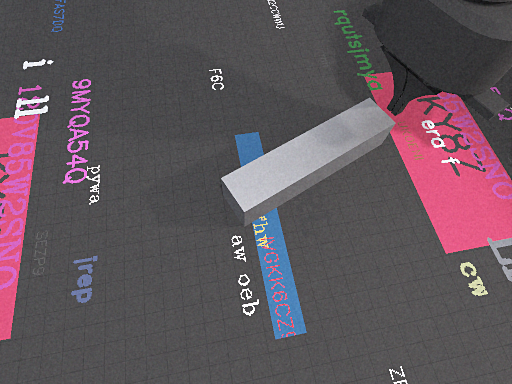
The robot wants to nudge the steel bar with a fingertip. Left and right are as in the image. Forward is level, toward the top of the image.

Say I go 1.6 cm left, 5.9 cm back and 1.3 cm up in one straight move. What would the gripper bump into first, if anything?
The steel bar
